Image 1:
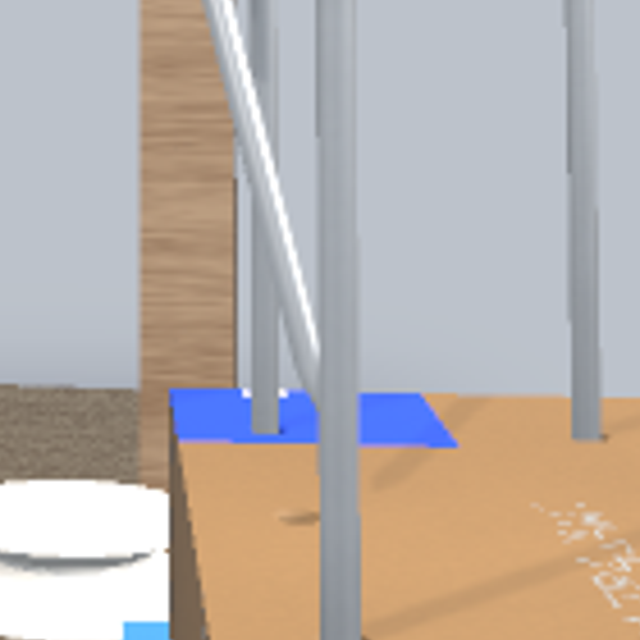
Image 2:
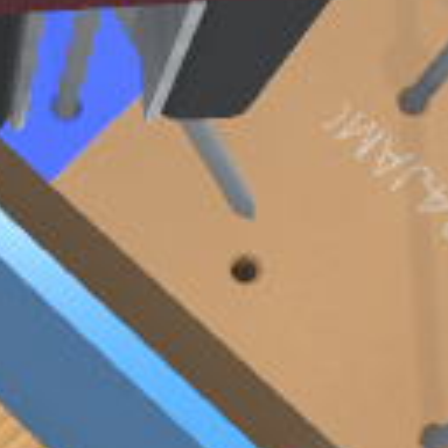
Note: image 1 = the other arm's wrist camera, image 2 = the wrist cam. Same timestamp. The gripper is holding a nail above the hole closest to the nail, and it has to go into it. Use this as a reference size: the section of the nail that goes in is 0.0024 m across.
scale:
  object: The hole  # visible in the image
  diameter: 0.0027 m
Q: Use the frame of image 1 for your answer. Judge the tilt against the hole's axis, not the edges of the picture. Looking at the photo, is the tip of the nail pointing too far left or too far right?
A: It's pointing too far right.
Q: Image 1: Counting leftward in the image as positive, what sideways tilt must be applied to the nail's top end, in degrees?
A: -14°
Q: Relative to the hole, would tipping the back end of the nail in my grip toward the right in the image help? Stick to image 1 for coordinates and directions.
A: Yes
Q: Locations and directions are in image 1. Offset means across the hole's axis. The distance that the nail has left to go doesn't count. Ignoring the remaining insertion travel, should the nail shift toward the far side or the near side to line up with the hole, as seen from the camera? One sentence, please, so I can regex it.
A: It should shift toward the near side.
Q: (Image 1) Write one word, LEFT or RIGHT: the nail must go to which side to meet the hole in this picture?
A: LEFT
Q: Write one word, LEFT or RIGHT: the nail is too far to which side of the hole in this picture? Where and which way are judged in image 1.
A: RIGHT
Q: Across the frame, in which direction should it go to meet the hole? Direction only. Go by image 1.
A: left
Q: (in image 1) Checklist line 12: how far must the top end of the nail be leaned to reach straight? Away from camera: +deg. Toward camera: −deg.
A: -21°
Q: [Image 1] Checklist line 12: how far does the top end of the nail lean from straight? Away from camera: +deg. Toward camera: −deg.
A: 21°
